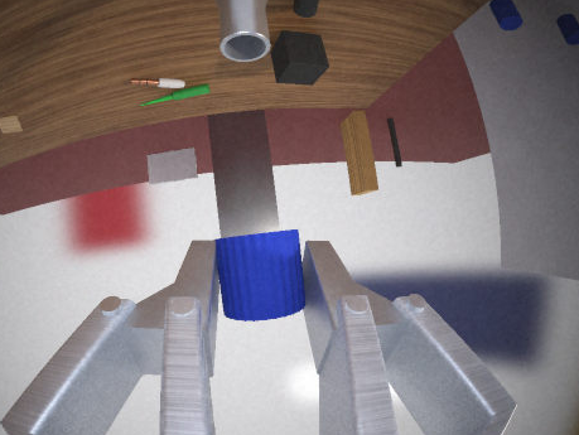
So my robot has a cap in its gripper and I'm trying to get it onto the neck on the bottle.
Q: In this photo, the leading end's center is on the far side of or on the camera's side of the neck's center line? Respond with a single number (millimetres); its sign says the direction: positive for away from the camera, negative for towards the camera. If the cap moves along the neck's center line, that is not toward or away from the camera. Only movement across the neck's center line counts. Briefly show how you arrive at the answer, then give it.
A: Leading end at x=256, y=234, neck at x=245, y=48
Gap along the axis ≈ 65.2 mm
Pushed straight on, it lands at x=245, y=46
Its miss has a component of 2.0 px towards the camera
Scale that way ≈ 1.75 px/mm
Offset = 2.0 / 1.75 = 1.1 mm
Answer: -1.1

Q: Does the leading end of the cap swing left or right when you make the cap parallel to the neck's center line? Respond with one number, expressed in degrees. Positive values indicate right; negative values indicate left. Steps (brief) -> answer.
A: Leading end at x=256, y=234
20 mm back along its center line: x=264, y=303
If it were straight, that would be at x=258, y=304
The difference has a component of 5.7 px right
At about 3.5 px/mm, that's 5.7 / 3.5 = 1.6 mm
Its back end leans asin(1.6 / 20) = 5° that way, so its leading end points left
Answer: +5

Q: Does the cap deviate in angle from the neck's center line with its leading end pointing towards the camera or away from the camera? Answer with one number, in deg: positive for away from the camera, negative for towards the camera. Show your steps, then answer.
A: Leading end at x=256, y=234
20 mm back along its center line: x=264, y=303
If it were straight, that would be at x=258, y=304
The difference has a component of 0.7 px away from the camera
At about 0.6 px/mm, that's 0.7 / 0.6 = 1.2 mm
Its back end leans asin(1.2 / 20) = 3° that way, so its leading end points towards the camera
Answer: -3
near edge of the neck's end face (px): x=243, y=32
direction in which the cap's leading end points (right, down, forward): [-0.12, -0.99, -0.08]
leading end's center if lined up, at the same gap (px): x=255, y=234
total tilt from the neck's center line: 6°
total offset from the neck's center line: 1.1 mm
